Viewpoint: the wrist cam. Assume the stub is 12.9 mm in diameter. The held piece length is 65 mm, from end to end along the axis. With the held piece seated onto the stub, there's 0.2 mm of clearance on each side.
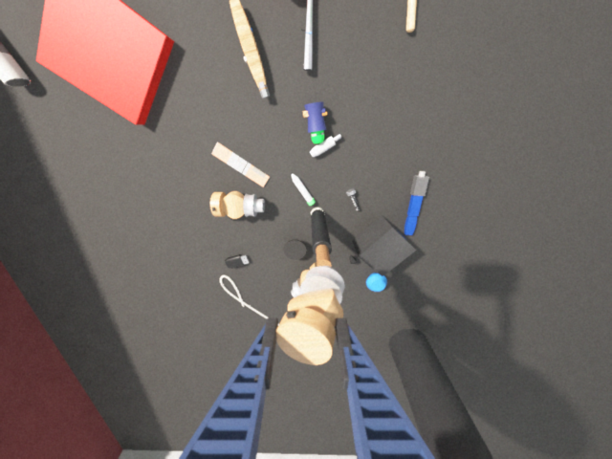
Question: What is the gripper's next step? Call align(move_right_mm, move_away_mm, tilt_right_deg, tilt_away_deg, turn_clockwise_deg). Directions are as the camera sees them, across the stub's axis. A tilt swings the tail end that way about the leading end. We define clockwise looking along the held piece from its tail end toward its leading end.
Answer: align(-1.9, 6.3, 17, 2, 0)
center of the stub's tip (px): (324, 265)
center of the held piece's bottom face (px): (327, 274)
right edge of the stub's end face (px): (331, 265)
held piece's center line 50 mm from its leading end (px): (310, 323)
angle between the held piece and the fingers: 17.3 degrees
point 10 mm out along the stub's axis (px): (325, 272)
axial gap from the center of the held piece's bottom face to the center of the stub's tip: 21.9 mm
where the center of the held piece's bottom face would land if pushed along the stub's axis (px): (325, 259)
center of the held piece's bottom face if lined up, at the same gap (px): (326, 281)
